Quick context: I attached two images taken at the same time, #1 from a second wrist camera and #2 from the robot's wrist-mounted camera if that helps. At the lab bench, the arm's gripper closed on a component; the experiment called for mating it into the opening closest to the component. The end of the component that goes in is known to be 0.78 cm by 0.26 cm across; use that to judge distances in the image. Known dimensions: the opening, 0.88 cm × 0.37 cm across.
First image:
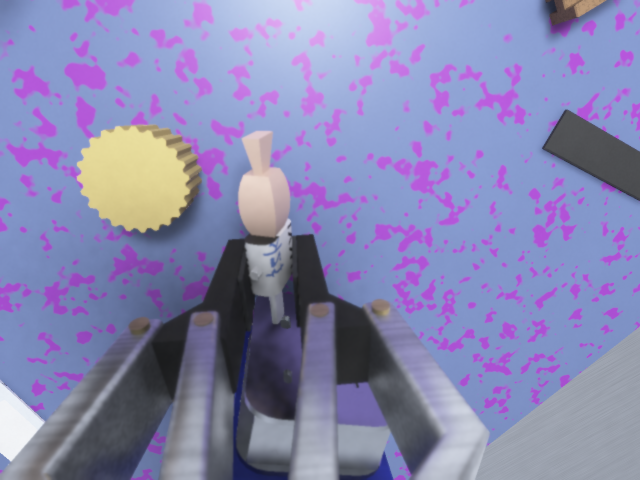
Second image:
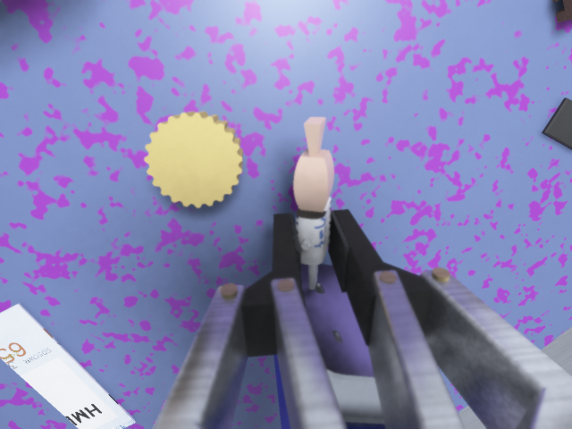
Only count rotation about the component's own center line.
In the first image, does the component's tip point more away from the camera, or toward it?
away
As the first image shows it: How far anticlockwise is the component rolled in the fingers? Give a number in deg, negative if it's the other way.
-21
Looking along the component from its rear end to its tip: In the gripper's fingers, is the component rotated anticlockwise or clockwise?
clockwise
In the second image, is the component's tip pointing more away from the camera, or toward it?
away
